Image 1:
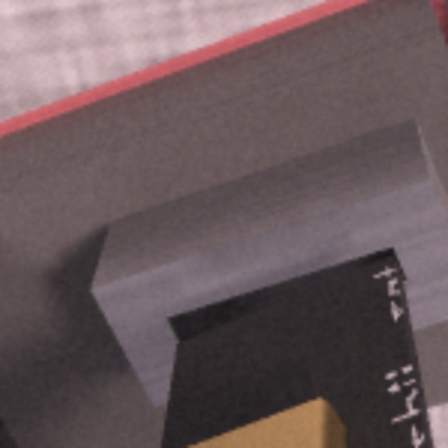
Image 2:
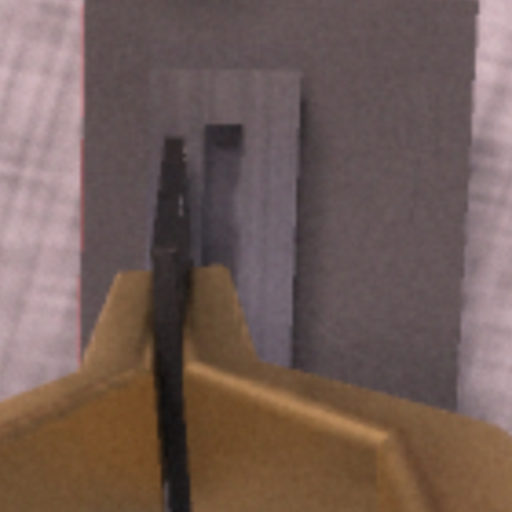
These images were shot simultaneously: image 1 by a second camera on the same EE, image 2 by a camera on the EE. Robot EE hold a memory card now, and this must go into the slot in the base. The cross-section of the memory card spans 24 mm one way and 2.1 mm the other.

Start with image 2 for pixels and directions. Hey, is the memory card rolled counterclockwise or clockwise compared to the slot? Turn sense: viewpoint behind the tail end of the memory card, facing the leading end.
counterclockwise
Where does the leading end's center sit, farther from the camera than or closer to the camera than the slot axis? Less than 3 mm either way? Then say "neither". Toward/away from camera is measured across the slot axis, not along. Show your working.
Image 2: leading end at (182, 244), slot at (220, 235)
Image 1: leading end at (286, 307), slot at (284, 299)
Let g be the gap along the axis, d the offset away from image 2's camera, and s the offset to the right in image 2
s ≈ -4.2 mm
In image 2 it looks 0.7 mm out along the axis: 0.37 g + 0.93 d + 0.04 s = 0.7
In image 1 it looks 0.8 mm out along the axis: 0.59 g + 0.33 d + 0.73 s = 0.8
Solving: g = 7.8 mm, d = -2.2 mm
Final answer: neither
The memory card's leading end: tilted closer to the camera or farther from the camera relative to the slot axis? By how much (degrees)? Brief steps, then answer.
If it were straight, the memory card would be seen about 22° from end-on
It's seen about 21° from end-on
Its tail end leans 22 - 21 = 1° closer to the camera, so its leading end points farther from the camera
Final answer: 1° farther
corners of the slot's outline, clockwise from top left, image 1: (166, 318), (393, 246), (407, 279), (182, 349)
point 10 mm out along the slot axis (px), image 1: (284, 361)
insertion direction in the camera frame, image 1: [0.07, -0.34, 0.94]
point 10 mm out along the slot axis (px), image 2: (222, 271)
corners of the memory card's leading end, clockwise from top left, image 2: (164, 137), (184, 135), (199, 349), (179, 350)
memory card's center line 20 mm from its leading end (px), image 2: (177, 326)
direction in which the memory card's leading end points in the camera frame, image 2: [-0.01, -0.12, 0.99]
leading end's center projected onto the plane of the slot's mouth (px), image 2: (183, 218)
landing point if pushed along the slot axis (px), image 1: (286, 262)
